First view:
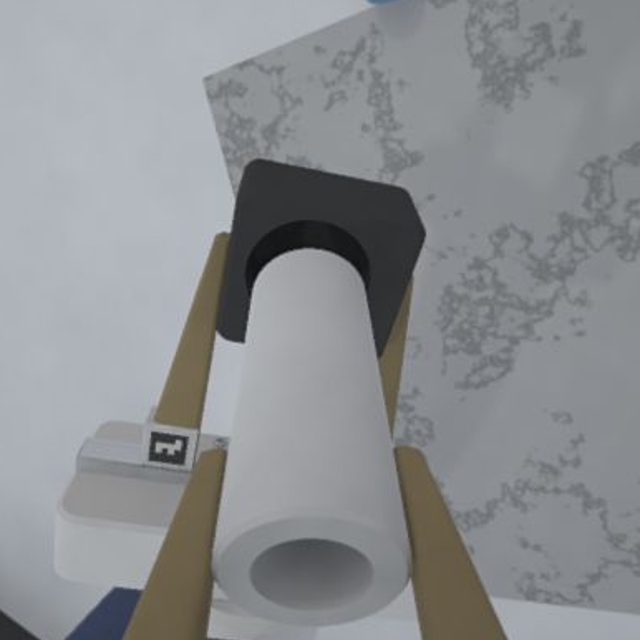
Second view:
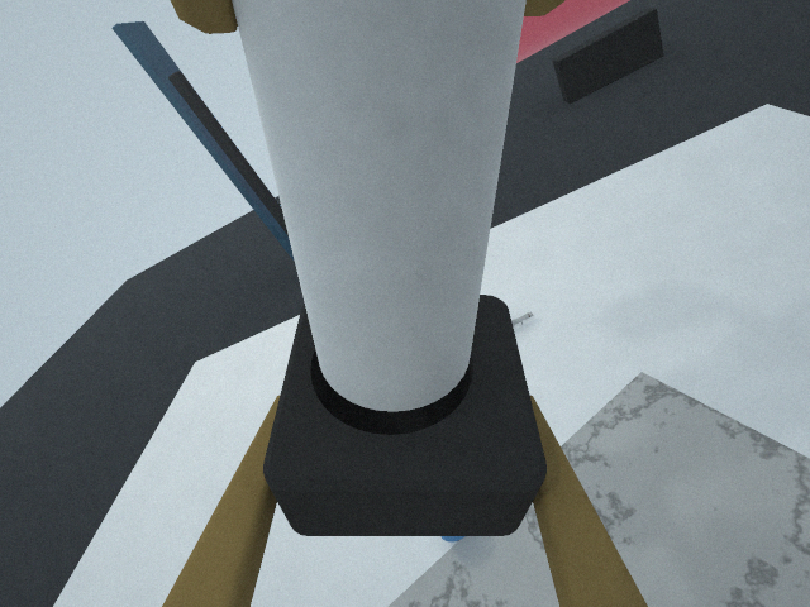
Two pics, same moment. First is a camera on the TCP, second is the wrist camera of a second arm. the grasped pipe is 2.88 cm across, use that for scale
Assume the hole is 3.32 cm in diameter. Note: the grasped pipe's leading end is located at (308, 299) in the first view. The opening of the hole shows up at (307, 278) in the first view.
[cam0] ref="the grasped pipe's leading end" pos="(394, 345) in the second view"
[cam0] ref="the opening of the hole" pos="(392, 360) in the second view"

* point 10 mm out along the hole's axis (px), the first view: (308, 298)
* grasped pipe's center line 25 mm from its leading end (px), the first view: (309, 360)
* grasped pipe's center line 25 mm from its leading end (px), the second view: (390, 236)
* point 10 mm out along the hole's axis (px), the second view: (391, 327)
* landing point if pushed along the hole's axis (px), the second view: (395, 368)
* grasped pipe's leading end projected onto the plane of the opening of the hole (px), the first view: (308, 284)

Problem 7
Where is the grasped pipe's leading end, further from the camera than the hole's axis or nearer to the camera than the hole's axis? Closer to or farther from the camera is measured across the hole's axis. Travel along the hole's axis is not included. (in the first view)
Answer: further

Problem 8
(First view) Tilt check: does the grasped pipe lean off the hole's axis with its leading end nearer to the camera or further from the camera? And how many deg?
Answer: 0.4 degrees further

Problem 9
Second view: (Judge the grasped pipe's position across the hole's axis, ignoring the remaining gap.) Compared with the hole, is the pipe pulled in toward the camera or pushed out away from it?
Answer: Pulled in

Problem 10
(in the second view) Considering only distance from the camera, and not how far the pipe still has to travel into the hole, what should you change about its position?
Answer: Move it farther from the camera
